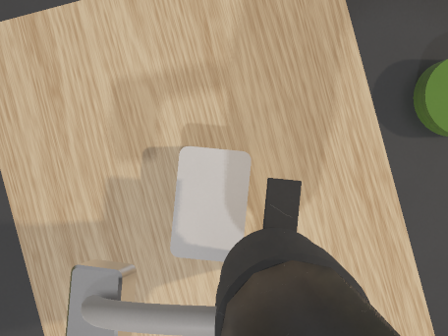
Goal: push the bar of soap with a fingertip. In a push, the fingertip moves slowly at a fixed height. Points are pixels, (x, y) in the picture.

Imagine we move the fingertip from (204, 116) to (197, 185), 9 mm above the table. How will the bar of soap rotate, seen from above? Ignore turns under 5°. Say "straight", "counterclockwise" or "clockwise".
counterclockwise
